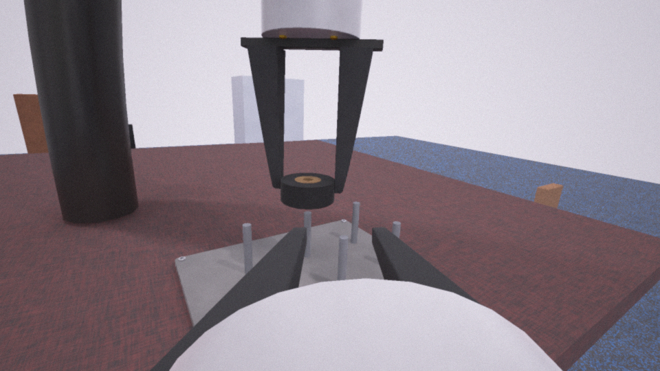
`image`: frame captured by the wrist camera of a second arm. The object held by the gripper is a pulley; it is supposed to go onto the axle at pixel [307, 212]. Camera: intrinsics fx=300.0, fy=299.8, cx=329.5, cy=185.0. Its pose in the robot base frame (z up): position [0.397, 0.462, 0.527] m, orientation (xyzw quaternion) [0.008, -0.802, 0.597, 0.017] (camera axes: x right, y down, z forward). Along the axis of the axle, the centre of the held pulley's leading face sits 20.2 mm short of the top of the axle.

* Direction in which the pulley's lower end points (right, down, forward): [-0.04, 0.96, 0.29]

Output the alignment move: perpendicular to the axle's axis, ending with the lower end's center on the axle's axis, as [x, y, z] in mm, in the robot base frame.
[1.1, -23.8, 0.0]
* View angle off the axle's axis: 68°

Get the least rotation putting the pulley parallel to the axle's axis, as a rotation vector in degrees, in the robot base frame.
[0, 0, 0]
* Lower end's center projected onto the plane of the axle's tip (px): (307, 223)

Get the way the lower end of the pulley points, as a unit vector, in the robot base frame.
[0.00, 0.00, -1.00]
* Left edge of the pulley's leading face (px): (280, 199)

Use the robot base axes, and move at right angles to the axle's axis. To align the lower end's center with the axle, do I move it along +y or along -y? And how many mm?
Can't tell exactly from this view: somewhere between 26.0 mm -y and 15.0 mm -y. I'd look again from closer, or from another side.

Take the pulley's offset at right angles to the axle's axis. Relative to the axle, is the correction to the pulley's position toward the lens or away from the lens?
Away from the lens
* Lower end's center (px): (307, 200)
